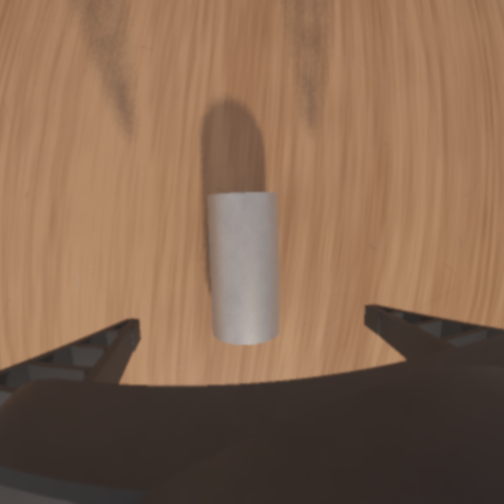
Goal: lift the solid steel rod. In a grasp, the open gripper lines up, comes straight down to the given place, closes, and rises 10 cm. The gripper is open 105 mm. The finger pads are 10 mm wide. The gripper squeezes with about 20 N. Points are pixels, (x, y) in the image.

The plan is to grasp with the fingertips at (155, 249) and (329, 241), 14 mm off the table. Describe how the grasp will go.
It's held firmly, and lifts cleanly.
